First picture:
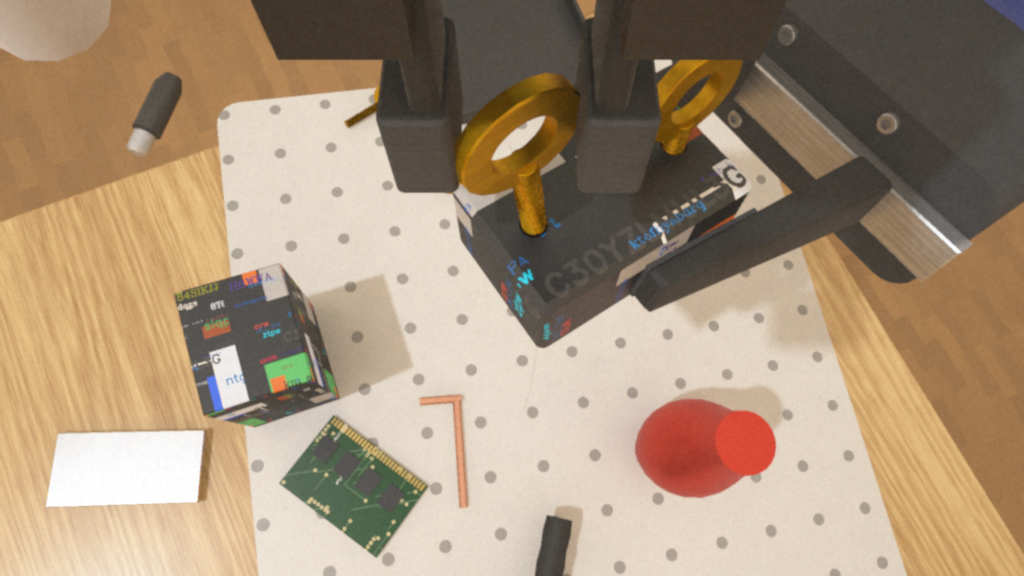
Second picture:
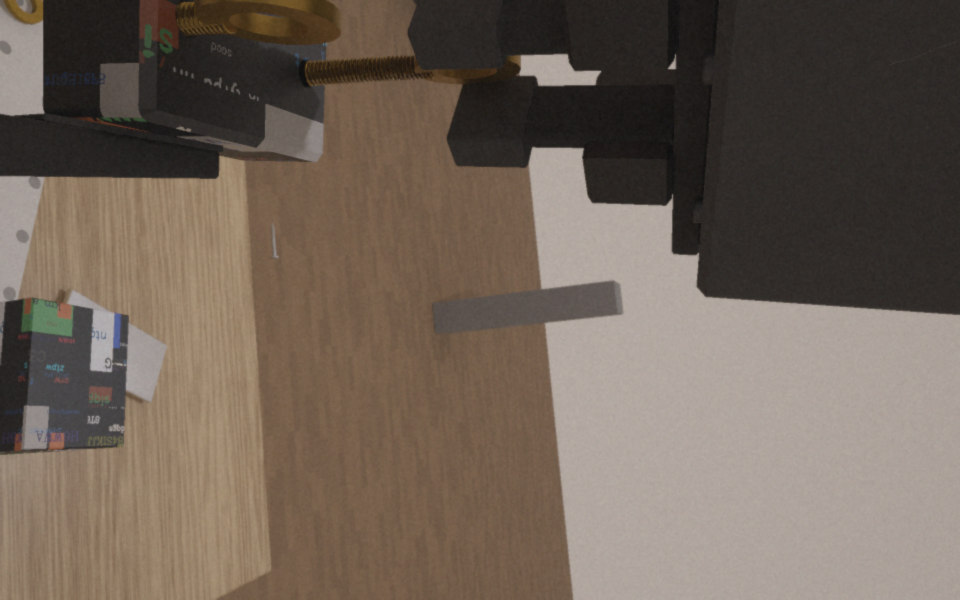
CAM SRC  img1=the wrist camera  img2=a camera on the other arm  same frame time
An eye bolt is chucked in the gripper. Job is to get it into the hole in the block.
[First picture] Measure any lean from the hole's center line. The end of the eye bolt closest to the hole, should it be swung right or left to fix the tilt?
It should be swung left.
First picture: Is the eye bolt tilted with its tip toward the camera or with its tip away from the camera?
It's tilted 9° with its tip away from the camera.
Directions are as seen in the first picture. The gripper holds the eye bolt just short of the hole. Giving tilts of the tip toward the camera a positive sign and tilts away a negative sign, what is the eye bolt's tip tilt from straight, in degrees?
-9°
